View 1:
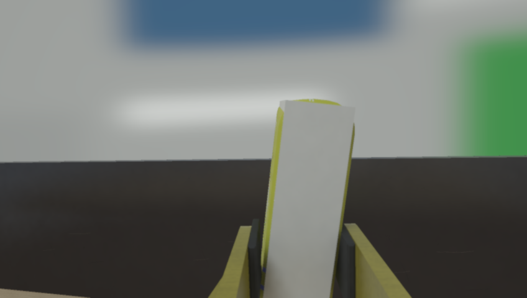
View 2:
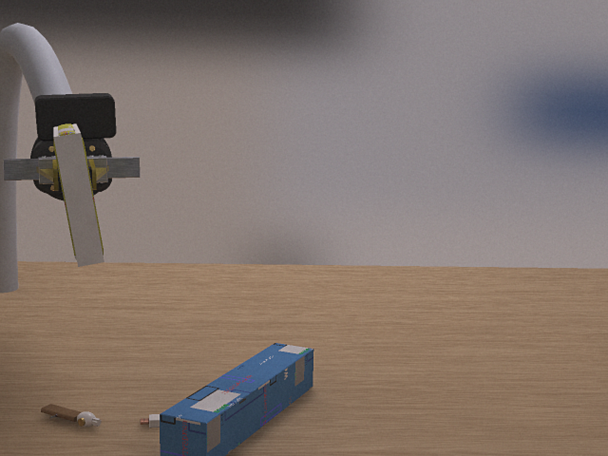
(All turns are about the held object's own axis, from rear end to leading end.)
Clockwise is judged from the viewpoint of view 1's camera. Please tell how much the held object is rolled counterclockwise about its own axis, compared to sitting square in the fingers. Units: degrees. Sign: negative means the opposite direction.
-8
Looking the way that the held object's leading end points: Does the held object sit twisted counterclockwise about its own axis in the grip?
no
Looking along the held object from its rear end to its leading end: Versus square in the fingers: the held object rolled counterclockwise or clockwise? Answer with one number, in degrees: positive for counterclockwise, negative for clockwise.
-8
